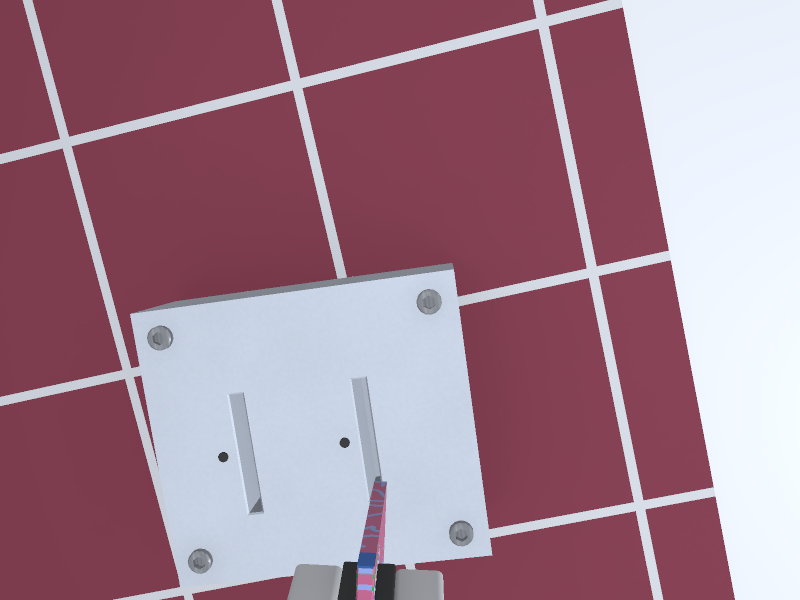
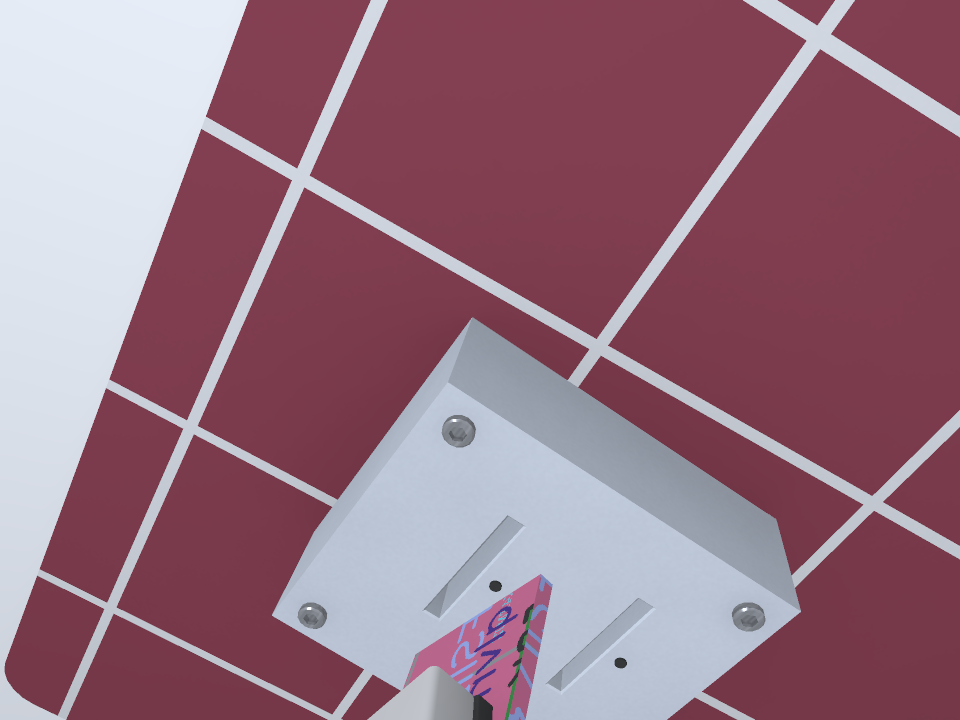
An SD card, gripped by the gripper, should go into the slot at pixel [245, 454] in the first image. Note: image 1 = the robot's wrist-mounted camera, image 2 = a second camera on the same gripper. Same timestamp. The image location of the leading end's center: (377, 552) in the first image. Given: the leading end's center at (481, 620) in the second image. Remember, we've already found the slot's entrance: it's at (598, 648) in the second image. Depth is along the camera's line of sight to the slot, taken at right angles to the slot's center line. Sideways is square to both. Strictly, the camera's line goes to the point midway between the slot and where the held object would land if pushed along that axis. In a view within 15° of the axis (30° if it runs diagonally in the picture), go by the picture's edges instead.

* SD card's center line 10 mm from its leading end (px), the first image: (373, 580)
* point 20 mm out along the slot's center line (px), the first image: (211, 493)
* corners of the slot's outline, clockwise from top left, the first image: (228, 395), (242, 393), (262, 512), (248, 513)
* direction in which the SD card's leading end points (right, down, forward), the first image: [0.03, -0.05, 1.00]
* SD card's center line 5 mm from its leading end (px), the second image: (472, 649)
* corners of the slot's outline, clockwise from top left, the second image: (547, 684), (638, 599), (653, 609), (560, 692)
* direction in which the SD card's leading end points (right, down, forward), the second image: [0.21, -0.46, 0.86]
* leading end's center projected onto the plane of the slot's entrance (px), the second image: (502, 513)
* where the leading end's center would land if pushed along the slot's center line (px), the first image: (388, 498)

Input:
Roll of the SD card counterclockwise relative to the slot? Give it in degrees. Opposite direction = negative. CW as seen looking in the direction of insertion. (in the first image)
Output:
-10

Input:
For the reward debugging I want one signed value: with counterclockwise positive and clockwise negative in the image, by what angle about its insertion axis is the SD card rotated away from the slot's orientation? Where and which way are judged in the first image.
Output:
-10°

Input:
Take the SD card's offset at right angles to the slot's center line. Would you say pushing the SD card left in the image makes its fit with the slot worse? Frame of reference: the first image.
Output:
No

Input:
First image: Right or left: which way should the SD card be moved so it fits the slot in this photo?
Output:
left

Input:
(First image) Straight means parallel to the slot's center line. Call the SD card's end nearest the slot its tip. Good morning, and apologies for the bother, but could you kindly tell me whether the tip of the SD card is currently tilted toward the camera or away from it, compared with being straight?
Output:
Away

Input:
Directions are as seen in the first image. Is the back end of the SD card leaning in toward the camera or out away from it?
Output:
toward
